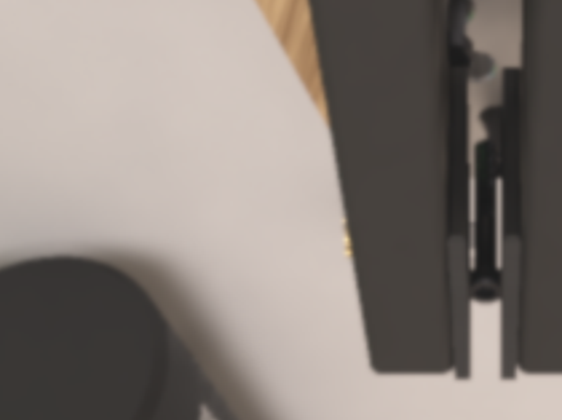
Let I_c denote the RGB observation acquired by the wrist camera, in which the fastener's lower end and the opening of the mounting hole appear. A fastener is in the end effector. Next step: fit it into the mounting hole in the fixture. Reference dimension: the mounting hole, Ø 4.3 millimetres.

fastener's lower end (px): (485, 147)
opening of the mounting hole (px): (476, 67)
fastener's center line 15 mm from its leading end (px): (485, 251)
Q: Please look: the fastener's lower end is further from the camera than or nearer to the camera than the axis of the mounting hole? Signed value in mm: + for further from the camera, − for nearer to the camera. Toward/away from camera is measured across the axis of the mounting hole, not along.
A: 1.4
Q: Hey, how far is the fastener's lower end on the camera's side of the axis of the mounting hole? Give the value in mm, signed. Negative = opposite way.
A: -1.4
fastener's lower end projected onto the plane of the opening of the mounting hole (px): (485, 76)
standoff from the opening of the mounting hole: 10.9 mm
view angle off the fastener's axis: 49°
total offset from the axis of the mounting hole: 1.8 mm
